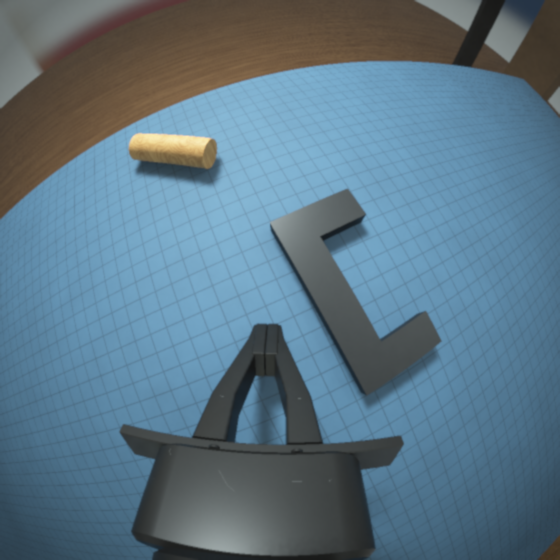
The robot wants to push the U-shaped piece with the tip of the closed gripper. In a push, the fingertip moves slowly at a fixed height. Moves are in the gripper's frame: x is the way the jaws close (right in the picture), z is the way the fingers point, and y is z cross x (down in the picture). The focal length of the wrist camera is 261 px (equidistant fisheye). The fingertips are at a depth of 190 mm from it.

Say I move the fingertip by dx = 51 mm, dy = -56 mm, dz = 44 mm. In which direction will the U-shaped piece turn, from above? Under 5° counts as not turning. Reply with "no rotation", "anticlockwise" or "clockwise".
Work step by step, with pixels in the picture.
The push goes from (267, 334) to (332, 244).
In the picture, it goes mostly up.
The center of mass is at (348, 289).
The push's line passes left of the center of mass.
Pushing up, left of the center of mass, turns it clockwise.
Answer: clockwise

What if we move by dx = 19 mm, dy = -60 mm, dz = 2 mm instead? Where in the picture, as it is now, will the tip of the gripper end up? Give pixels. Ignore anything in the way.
(296, 255)
